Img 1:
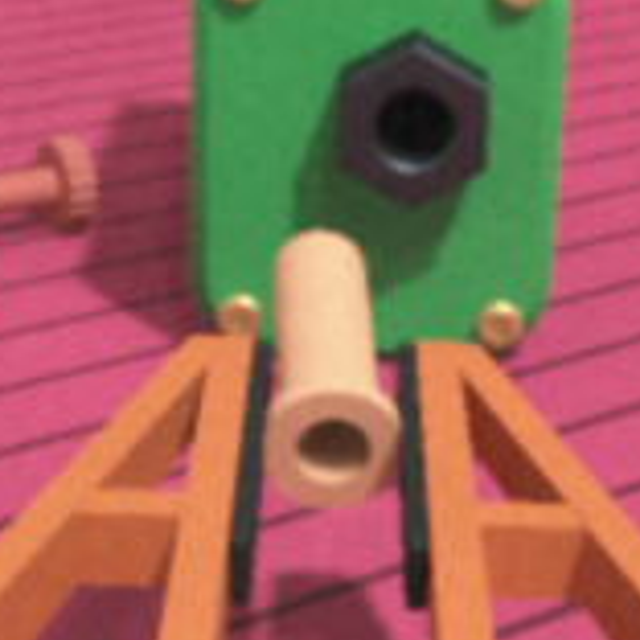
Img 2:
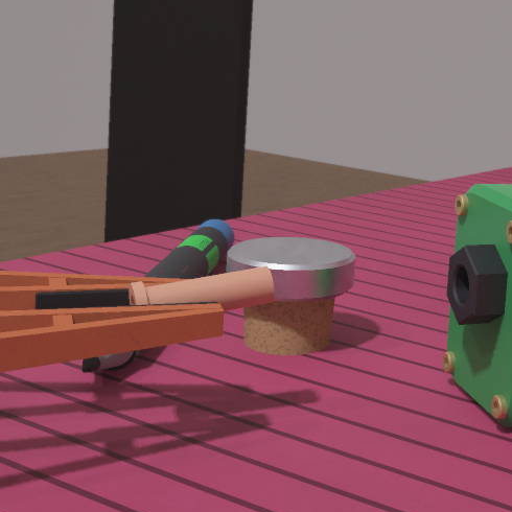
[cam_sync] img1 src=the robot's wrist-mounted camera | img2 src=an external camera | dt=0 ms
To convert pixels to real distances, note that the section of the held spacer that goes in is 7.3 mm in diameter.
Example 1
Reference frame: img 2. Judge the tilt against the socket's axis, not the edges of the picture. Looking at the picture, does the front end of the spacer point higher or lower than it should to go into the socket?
higher
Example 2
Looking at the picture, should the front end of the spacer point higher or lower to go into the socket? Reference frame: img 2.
lower
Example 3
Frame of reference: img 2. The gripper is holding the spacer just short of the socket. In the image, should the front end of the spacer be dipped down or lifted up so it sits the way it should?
down
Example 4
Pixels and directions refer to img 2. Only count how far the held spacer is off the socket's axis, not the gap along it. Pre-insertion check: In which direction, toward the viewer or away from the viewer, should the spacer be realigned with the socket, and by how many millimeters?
Toward the viewer, 8.5 mm
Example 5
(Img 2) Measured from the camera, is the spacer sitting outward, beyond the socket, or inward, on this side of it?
Outward
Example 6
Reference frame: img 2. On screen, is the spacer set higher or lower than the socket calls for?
higher
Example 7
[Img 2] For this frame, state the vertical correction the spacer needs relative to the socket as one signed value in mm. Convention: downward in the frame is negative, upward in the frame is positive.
-1.8 mm
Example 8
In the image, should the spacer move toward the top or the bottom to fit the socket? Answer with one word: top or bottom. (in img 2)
bottom
